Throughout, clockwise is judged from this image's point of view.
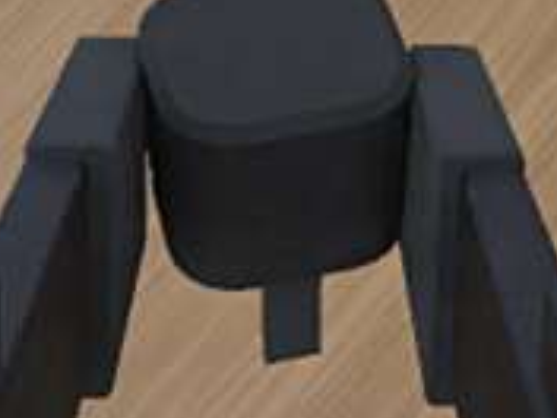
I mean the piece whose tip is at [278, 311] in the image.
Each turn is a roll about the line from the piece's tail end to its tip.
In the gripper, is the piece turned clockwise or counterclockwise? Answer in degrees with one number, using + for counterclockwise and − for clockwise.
15
